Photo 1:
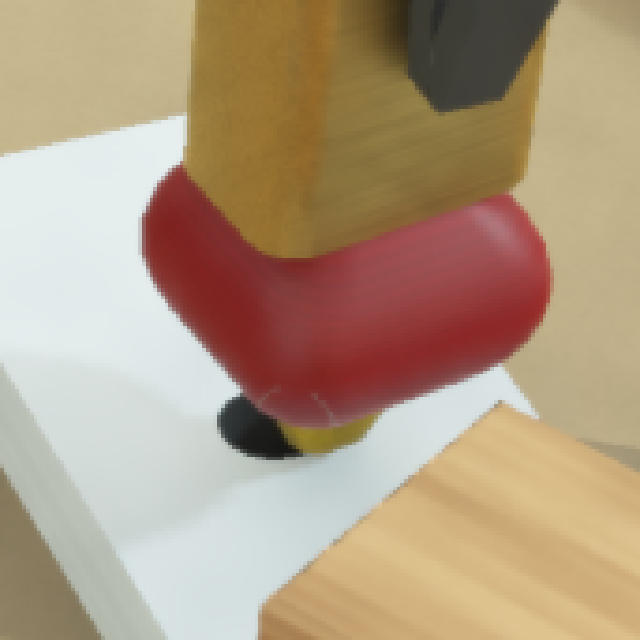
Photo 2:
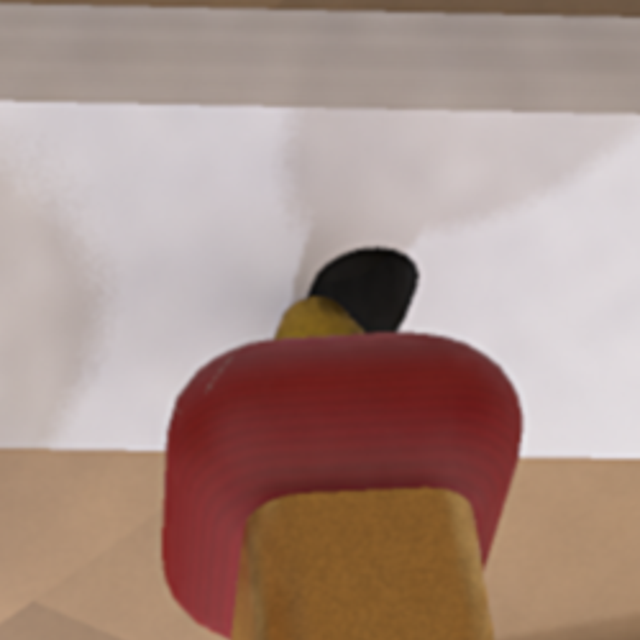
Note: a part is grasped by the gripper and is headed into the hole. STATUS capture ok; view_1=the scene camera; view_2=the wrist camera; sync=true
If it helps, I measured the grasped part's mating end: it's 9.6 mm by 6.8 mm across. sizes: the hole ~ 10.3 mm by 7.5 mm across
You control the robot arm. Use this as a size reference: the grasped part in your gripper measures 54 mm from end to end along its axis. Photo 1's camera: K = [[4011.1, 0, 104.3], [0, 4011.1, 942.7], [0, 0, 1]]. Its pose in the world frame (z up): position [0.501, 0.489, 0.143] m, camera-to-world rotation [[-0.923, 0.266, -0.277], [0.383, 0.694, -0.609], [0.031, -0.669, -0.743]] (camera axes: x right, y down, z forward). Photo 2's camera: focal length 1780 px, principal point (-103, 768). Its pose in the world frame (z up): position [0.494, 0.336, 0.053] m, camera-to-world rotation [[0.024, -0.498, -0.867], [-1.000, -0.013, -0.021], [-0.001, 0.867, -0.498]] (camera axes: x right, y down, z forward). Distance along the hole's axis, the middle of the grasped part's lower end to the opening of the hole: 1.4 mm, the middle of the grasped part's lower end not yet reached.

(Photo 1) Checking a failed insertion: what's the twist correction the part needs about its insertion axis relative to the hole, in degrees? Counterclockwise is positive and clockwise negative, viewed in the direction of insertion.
-7.2°

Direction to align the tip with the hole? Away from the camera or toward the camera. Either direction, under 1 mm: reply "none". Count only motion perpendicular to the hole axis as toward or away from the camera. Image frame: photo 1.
away

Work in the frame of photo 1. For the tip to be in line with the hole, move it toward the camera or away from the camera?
away

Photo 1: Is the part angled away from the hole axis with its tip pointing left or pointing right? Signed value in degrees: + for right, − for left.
-0.7

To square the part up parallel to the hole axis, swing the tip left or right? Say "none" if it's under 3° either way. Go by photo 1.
none
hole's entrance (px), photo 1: (289, 419)
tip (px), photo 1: (326, 429)
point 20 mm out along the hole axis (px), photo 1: (309, 182)
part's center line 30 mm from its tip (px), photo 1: (366, 66)
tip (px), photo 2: (310, 327)
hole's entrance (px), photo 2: (358, 301)
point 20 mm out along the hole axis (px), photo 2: (398, 531)
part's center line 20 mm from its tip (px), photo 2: (339, 559)
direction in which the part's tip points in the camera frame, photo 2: [0.02, -0.87, 0.49]
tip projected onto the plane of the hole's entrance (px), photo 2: (307, 312)
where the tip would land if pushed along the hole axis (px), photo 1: (324, 445)
